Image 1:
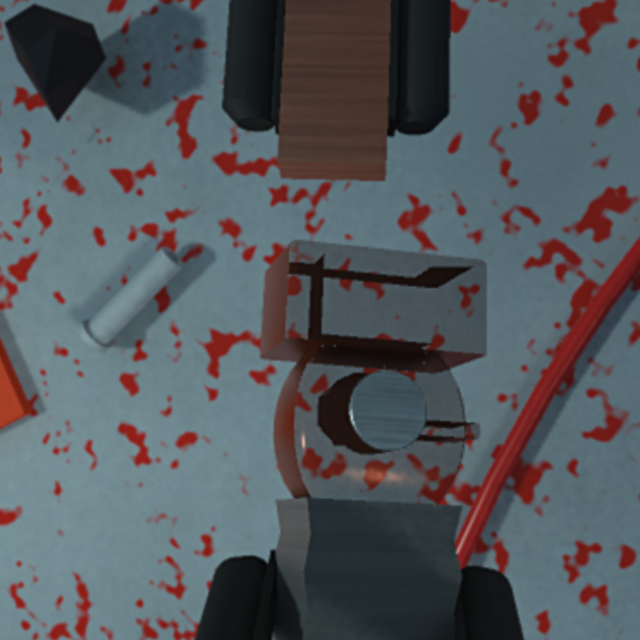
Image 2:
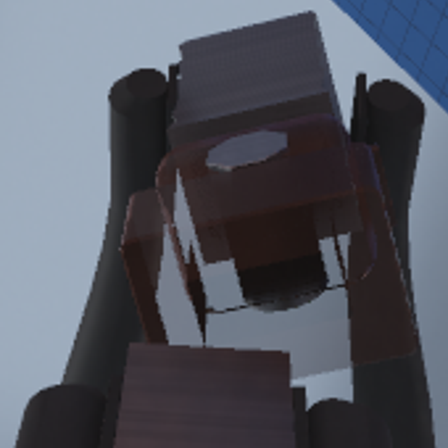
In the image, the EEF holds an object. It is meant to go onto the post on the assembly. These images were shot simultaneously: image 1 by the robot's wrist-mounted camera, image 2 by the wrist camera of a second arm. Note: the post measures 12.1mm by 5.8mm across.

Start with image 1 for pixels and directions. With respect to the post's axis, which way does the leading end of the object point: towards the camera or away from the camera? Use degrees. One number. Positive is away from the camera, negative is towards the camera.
0

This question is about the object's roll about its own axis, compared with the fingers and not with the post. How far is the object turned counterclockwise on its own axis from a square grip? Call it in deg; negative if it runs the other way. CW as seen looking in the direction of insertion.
-17
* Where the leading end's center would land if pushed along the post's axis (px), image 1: (374, 178)
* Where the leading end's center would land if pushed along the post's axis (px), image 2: (271, 361)
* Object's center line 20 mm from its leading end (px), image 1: (366, 446)
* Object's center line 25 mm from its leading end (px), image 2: (265, 183)
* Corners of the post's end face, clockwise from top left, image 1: (277, 161), (386, 164), (385, 181), (281, 178)

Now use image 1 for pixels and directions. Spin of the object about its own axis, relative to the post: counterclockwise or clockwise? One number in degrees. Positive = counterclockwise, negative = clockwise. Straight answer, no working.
-17
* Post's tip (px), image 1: (332, 171)
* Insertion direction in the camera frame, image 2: [-0.07, 0.25, -0.97]
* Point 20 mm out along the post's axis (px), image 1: (325, 346)
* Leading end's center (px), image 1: (371, 266)
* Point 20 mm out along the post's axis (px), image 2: (212, 267)

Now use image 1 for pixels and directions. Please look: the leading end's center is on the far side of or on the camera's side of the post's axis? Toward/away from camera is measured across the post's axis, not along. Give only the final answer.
Far side

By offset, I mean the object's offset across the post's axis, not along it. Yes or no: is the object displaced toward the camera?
No
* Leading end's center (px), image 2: (269, 299)

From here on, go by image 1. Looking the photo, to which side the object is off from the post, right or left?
Right

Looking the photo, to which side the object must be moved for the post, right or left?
Left
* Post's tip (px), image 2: (207, 381)

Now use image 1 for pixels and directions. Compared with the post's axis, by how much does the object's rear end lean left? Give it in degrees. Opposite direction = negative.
0

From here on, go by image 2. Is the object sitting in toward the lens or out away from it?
in

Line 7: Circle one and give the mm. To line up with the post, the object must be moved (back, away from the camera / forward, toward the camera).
Back, away from the camera, 2 mm

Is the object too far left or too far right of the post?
right
